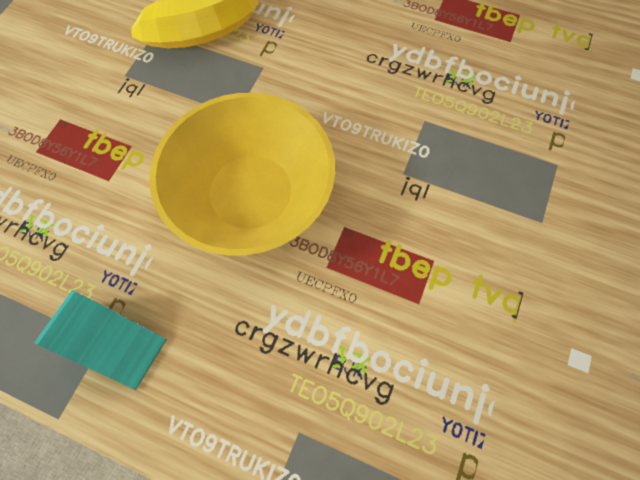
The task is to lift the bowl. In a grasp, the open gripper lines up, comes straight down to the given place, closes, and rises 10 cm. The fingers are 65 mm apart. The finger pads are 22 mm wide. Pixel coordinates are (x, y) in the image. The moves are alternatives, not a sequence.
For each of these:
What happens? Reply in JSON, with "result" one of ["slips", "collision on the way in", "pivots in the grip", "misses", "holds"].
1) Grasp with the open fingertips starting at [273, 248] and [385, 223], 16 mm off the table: {"result": "collision on the way in"}
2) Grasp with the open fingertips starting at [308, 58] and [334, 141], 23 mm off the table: {"result": "collision on the way in"}
